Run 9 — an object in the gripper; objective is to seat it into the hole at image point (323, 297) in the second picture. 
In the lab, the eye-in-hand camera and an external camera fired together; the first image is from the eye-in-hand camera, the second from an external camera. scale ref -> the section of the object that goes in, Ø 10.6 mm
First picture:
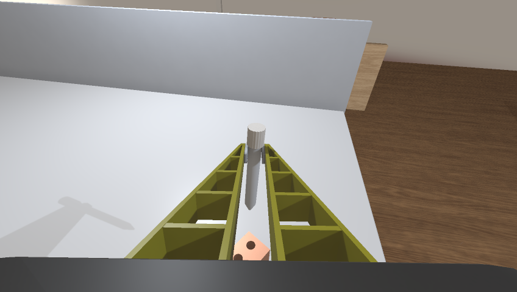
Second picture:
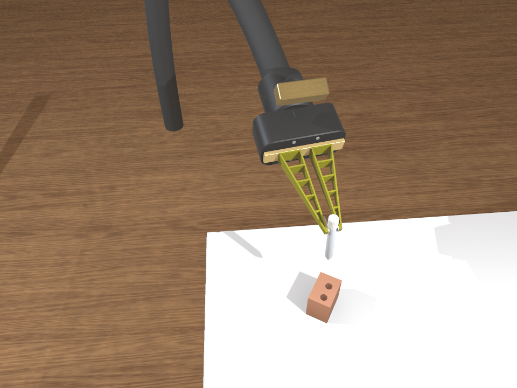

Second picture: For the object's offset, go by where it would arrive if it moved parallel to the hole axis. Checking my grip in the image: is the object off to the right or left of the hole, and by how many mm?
Left, 4 mm
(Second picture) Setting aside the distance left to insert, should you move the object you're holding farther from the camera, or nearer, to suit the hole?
Nearer
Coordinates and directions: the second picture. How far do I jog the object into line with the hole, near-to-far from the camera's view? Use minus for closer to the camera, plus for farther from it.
-8 mm
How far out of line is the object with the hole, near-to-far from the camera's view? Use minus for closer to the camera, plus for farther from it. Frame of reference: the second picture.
+8 mm
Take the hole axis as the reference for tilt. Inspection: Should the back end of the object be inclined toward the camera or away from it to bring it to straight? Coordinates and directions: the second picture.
The back end should be inclined 4° away from the camera.
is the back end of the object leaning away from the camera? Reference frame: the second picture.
no
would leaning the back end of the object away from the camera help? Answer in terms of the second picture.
yes
